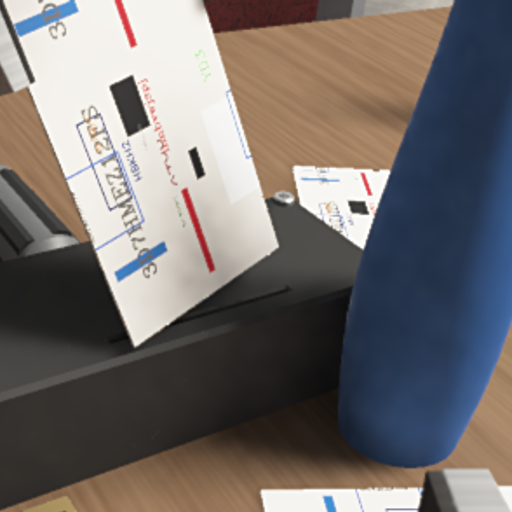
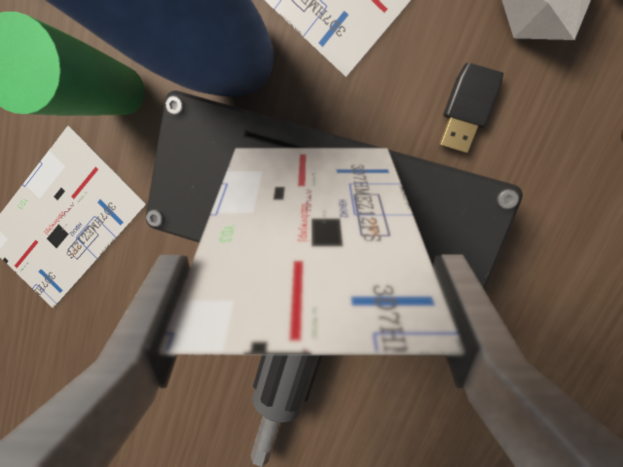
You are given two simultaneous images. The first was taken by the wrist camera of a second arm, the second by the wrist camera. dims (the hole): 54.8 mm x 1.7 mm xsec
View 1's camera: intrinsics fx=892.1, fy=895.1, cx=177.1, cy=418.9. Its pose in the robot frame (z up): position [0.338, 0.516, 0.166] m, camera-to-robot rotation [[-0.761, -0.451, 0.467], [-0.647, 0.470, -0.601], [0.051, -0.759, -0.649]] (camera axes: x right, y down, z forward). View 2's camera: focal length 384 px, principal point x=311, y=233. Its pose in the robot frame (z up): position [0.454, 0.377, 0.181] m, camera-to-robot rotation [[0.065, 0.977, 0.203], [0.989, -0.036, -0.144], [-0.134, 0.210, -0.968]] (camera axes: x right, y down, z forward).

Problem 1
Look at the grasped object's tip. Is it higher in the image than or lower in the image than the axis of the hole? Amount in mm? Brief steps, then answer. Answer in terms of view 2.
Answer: Tip at x=311, y=149, hole at x=315, y=153
Gap along the axis ≈ 6.1 mm
Pushed straight in, it lands at x=313, y=149
Its miss has a component of 4.0 px up in the image
Scale that way ≈ 2.74 px/mm
Offset = 4.0 / 2.74 = 1.5 mm
Answer: 1.5 mm higher
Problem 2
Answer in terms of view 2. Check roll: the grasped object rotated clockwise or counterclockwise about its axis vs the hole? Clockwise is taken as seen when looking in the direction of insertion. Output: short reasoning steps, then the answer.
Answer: Across its tip, its midline runs from x=239, y=149 to x=383, y=149
Matched to the hole, that would run from x=239, y=133 to x=379, y=164
So it's rolled about 14° counterclockwise
Answer: Counterclockwise
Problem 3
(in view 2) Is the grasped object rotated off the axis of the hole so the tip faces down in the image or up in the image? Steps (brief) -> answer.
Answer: Tip at x=311, y=149
50 mm back along its center line: x=311, y=232
If it were straight, that would be at x=282, y=149
The difference has a component of 85.5 px down in the image
At about 4.14 px/mm, that's 85.5 / 4.14 = 20.7 mm
Its rear end leans asin(20.7 / 50) = 24° that way, so its tip points up in the image
Answer: Up
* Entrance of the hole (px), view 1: x=202, y=312
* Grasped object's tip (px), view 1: x=210, y=294
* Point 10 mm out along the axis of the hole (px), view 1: x=205, y=279
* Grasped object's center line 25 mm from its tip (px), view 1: x=177, y=202
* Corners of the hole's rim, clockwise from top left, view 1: x=110, y=337, x=283, y=287, x=287, y=290, x=113, y=341
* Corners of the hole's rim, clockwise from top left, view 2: x=247, y=132, x=385, y=170, x=383, y=175, x=246, y=136
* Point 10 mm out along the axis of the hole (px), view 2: x=311, y=153
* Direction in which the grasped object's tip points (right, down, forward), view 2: [0.00, -0.60, 0.80]
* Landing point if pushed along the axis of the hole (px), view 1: x=208, y=314
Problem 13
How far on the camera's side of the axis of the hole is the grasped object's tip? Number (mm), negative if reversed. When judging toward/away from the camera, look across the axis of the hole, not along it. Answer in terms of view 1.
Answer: +0.5
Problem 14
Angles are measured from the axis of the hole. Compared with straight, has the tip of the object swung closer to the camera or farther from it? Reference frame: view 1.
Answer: closer
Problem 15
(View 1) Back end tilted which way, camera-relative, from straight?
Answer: Away from the camera.
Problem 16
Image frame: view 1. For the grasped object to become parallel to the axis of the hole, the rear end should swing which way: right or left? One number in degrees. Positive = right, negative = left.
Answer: +23
